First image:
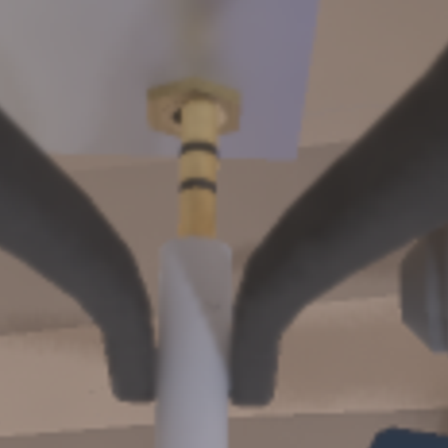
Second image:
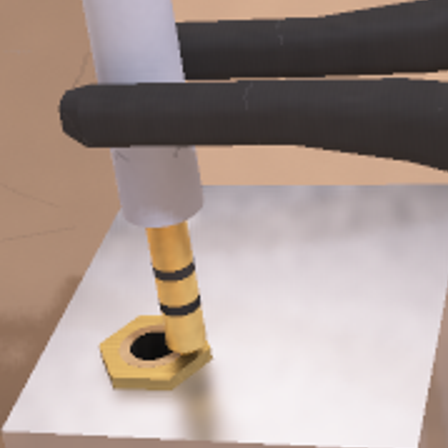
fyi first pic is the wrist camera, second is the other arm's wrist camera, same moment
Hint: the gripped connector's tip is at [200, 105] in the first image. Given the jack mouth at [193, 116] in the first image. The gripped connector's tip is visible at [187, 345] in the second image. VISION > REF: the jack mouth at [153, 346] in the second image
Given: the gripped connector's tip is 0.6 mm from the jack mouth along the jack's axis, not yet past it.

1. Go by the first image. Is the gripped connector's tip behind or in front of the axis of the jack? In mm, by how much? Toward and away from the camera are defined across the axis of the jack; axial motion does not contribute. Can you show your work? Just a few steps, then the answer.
The first image: tip at [200, 105], jack at [193, 116]
The second image: tip at [187, 345], jack at [153, 346]
Let g be the gap along the axis, d the offset away from the first image's camera, and s the offset to the right in the first image
s ≈ 0.6 mm
In the first image it looks -0.9 mm out along the axis: 0.89 g + 0.45 d = -0.9
In the second image it looks 2.9 mm across the axis (right is positive): -0.92 d - 0.38 s = 2.9
Solving: g = 0.7 mm, d = -3.4 mm
So: In front, 3.4 mm
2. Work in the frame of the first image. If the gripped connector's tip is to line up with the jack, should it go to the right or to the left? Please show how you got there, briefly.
Tip at [200, 105], jack at [193, 116]
Gap along the axis ≈ 0.6 mm
Pushed straight in, it lands at [200, 99]
Its miss has a component of 6.5 px to the right
Scale that way ≈ 10.47 px/mm
Offset = 6.5 / 10.47 = 0.6 mm
So: Left
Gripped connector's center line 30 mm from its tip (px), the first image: [191, 420]
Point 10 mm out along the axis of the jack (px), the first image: [193, 219]
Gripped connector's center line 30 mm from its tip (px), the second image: [132, 30]
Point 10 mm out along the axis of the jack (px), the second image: [133, 250]
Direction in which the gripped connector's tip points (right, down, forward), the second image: [0.15, 0.90, 0.41]
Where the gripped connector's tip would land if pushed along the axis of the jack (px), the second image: [188, 351]
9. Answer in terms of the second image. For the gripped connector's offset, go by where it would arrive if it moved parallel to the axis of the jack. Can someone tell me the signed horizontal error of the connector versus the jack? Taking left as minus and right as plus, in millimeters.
+2.9 mm
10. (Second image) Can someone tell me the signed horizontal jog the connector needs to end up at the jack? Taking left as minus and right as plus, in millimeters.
-2.9 mm
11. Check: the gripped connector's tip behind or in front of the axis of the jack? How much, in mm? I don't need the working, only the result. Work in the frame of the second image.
In front, 1.8 mm
